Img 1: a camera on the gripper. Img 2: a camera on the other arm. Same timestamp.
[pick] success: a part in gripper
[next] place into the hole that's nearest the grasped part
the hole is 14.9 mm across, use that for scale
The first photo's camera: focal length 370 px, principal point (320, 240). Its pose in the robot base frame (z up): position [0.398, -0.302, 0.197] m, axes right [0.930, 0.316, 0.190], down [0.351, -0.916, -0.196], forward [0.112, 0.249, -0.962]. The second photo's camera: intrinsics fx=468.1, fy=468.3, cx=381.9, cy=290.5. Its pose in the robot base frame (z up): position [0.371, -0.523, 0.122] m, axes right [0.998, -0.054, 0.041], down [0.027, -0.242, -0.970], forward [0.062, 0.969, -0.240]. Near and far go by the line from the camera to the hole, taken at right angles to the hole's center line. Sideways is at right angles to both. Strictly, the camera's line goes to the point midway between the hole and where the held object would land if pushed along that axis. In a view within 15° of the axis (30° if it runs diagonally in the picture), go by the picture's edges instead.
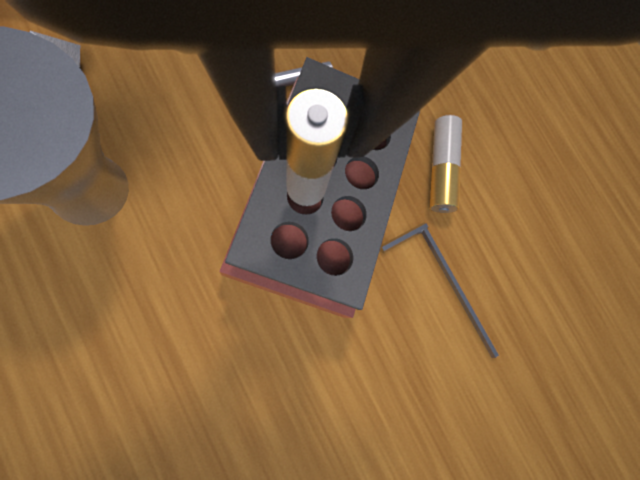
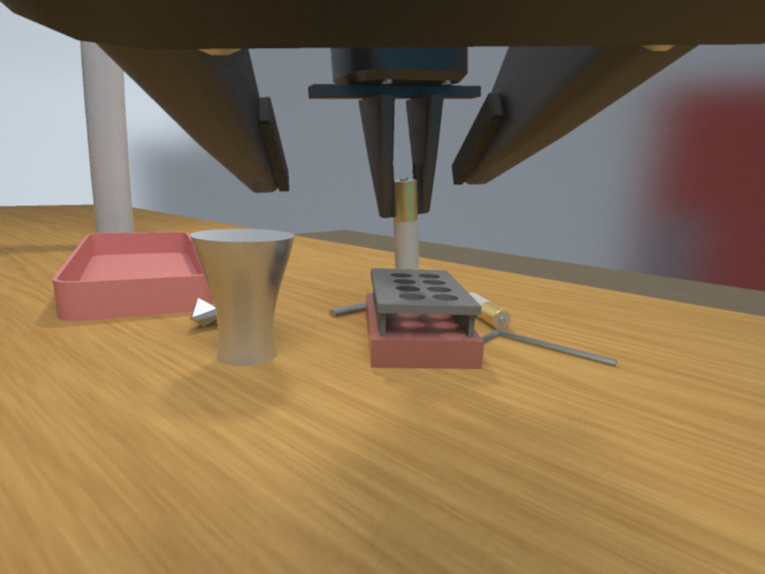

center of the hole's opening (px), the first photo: (305, 196)
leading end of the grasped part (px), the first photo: (306, 187)
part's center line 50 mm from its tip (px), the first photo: (317, 116)
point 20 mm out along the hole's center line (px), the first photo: (313, 179)
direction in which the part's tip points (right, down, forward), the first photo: [-0.09, 0.19, 0.98]
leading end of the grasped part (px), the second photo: (407, 267)
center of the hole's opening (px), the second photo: (407, 288)
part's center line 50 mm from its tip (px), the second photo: (403, 180)
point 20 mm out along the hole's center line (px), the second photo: (409, 255)
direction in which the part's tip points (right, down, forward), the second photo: [0.05, 0.96, 0.28]
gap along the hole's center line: 13.4 mm
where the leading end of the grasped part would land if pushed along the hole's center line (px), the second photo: (405, 289)
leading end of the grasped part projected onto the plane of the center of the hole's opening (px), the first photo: (301, 198)
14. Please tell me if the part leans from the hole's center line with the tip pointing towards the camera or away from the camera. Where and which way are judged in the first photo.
away
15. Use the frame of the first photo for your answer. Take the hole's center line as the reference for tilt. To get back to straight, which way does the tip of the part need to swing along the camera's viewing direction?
Toward the camera
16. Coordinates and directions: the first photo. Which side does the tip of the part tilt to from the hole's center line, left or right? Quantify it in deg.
right, 5 degrees
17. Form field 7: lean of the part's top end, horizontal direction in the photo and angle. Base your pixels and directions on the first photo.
Left, 5°
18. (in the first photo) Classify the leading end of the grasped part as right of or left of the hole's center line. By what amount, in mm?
left, 1.2 mm
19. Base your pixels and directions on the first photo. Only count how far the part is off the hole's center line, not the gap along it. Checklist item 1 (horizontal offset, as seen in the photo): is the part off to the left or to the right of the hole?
Left
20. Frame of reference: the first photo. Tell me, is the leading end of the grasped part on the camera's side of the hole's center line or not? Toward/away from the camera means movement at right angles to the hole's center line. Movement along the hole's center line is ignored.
yes
